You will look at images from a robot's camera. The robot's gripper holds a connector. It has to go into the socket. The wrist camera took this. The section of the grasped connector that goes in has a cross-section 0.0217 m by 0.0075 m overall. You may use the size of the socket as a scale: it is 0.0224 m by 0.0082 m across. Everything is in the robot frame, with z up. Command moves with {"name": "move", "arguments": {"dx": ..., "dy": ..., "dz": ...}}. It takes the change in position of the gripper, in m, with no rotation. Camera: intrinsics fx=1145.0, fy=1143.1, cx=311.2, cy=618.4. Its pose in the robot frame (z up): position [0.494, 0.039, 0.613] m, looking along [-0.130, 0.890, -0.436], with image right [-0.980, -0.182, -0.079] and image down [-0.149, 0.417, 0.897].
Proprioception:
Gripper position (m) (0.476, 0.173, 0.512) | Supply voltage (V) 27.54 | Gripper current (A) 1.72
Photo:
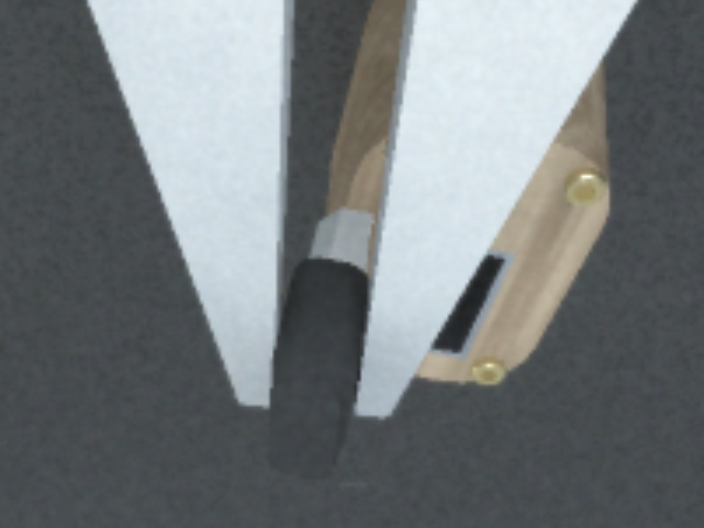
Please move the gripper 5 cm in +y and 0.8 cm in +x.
{"name": "move", "arguments": {"dx": 0.008, "dy": 0.050, "dz": 0.000}}
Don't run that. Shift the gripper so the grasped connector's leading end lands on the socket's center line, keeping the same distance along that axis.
{"name": "move", "arguments": {"dx": -0.019, "dy": 0.006, "dz": 0.000}}
